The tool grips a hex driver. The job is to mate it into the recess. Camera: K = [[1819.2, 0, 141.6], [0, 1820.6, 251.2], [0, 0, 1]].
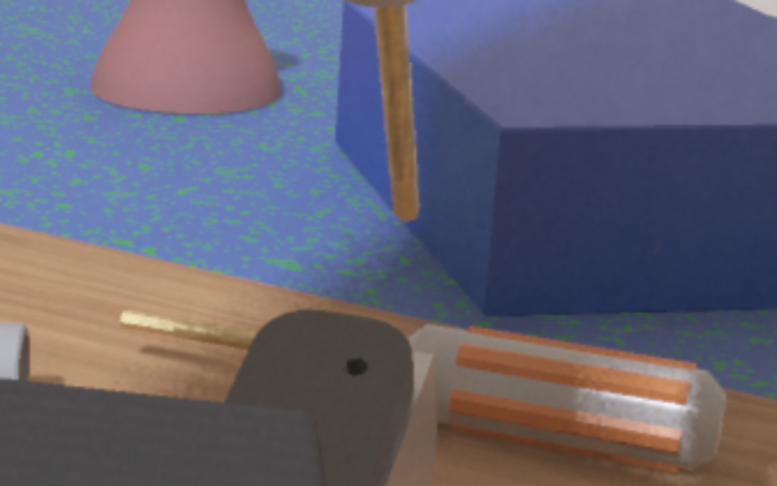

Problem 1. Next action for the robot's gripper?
Swing the hex driver's back end 19 degrees further from the camera, pivoting on its tip. Roll it 3 degrees clockwise, as seen from its back end. Shift the hex driver 7.8 mm to the left and 2.2 mm further from the camera. Then guide it straight in.

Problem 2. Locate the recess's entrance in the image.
[355, 366]

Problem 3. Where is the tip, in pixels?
[406, 211]

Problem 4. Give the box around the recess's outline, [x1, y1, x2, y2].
[343, 357, 368, 375]

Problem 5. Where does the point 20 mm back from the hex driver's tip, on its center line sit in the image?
[399, 124]

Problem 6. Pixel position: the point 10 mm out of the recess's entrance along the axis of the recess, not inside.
[351, 313]

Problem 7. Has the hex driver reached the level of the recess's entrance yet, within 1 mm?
No

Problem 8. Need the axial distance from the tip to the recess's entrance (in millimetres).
28.7 mm

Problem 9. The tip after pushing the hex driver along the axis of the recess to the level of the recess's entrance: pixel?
[415, 374]
